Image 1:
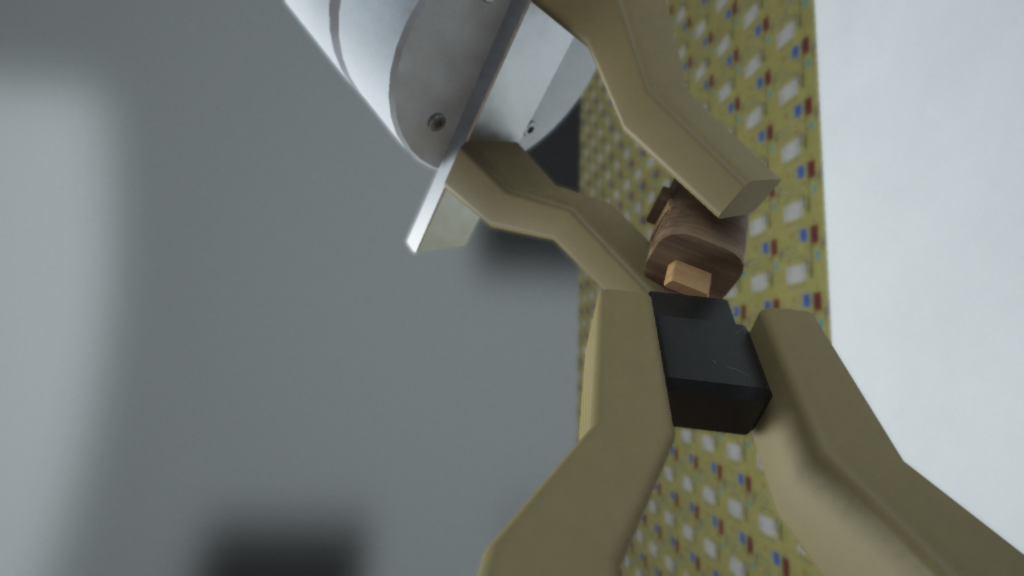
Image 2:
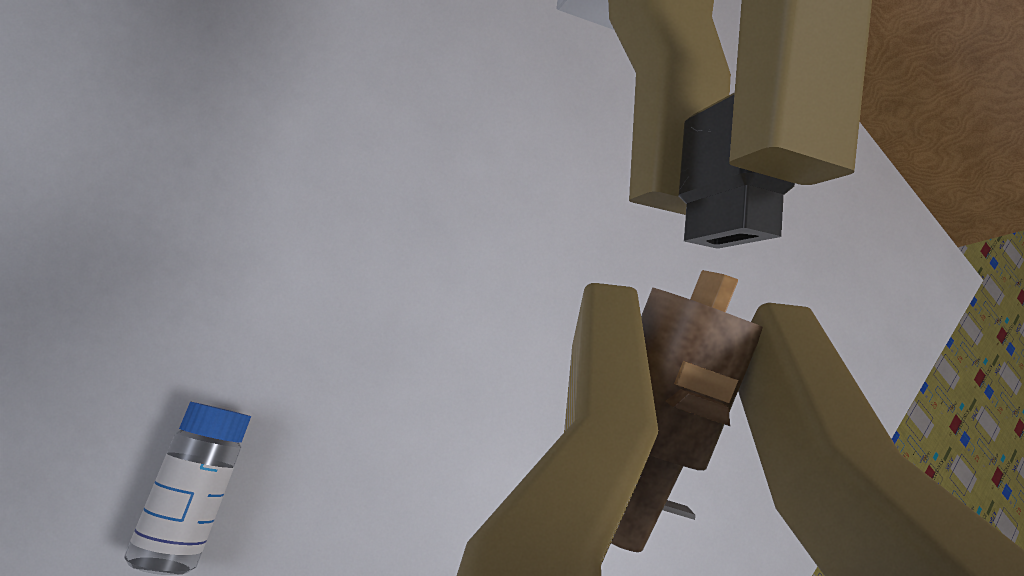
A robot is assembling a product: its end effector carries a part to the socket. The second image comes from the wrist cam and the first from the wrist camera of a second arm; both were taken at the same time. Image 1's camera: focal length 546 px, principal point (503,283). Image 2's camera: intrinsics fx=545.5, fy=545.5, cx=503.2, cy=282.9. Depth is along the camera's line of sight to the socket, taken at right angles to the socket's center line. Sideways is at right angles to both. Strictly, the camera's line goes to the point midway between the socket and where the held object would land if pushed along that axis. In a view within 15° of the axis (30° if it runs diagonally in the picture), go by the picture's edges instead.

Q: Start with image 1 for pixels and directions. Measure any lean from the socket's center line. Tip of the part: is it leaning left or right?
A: Left.

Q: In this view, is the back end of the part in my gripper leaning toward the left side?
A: No

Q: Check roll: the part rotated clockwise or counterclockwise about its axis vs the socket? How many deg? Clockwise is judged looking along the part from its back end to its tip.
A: Counterclockwise, 9°

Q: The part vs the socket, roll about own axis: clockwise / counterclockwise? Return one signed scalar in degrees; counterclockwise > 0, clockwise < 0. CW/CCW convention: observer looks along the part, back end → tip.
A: 9

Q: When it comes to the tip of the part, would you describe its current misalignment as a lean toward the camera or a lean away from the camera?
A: Away

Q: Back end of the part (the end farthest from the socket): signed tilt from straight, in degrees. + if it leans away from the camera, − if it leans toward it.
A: -2°
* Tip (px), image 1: (687,291)
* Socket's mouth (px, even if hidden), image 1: (683,311)
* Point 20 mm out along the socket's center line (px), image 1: (668,251)
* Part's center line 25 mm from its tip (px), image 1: (702,214)
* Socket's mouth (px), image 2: (729,239)
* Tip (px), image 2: (718,274)
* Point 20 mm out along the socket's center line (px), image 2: (721,356)
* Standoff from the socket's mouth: 6 mm
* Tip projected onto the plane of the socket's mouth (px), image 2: (720,240)
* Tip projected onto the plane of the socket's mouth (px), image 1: (692,311)
